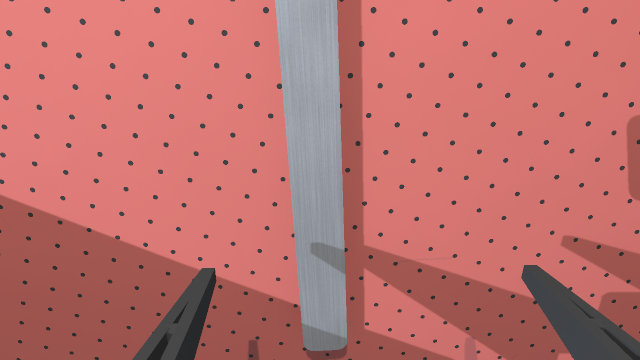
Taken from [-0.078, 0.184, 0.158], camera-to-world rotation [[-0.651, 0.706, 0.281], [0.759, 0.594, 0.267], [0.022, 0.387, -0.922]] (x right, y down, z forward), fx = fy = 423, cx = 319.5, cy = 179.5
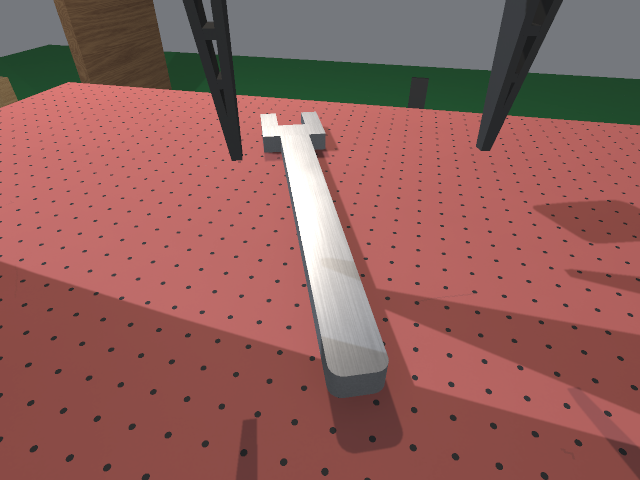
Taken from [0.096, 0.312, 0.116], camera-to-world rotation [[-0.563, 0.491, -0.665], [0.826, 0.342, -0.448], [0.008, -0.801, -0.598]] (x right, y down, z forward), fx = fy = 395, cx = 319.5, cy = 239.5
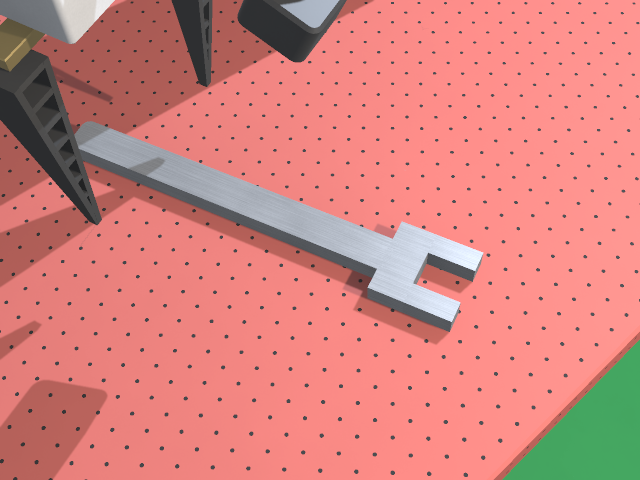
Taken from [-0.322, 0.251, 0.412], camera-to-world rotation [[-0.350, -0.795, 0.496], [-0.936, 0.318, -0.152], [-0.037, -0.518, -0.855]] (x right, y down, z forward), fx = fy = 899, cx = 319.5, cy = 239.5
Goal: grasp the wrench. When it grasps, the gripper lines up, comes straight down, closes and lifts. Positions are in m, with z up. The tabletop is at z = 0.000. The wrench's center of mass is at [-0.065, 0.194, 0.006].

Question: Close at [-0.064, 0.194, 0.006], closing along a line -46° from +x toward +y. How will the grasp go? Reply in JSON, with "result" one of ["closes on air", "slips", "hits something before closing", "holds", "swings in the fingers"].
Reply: {"result": "holds"}
